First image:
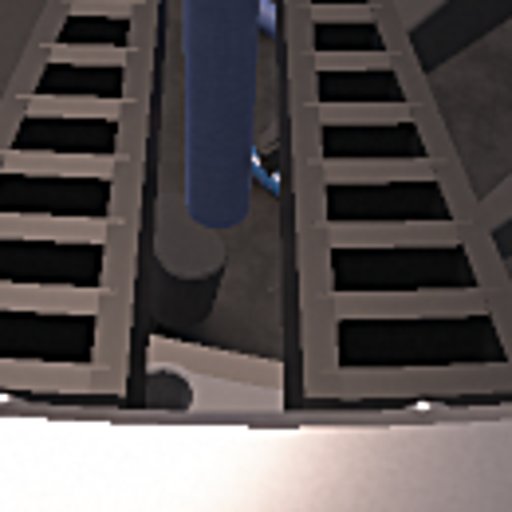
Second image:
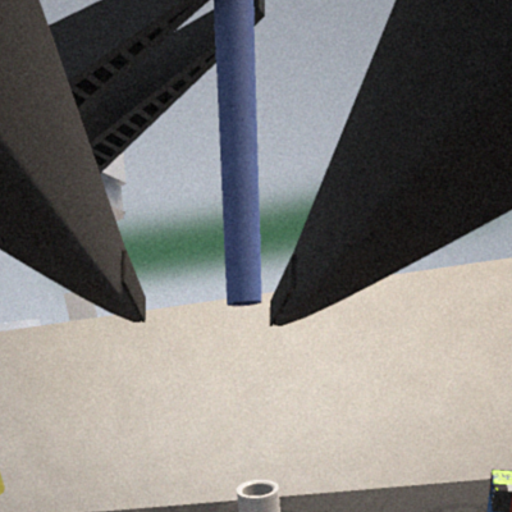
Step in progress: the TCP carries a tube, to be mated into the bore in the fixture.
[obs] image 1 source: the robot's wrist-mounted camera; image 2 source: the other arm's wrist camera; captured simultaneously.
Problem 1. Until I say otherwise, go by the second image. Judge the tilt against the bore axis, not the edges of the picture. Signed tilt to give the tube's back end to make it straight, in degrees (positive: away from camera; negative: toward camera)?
-8°
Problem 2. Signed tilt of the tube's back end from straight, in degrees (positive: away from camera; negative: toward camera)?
+8°
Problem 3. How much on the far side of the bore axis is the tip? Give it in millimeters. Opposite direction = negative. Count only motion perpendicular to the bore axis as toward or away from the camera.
-1.6
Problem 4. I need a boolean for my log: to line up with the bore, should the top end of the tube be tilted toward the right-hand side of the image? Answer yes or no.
no
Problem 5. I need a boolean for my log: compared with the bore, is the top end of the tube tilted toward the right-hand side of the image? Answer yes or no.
yes
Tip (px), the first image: (218, 203)
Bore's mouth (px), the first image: (165, 392)
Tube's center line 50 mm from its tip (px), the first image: (220, 46)
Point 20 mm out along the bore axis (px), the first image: (176, 355)
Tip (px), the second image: (244, 303)
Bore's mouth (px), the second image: (257, 488)
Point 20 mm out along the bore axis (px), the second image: (253, 448)
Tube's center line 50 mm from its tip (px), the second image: (239, 164)
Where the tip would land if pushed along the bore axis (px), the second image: (262, 489)
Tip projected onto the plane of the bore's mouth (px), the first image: (167, 384)
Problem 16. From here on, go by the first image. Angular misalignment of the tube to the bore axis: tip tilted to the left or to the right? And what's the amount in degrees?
Right, 9°
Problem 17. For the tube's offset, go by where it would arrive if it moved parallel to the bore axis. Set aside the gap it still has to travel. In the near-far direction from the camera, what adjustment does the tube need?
Move it nearer the camera.
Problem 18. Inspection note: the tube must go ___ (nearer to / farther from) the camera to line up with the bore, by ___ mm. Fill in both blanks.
Nearer to, 2.7 mm
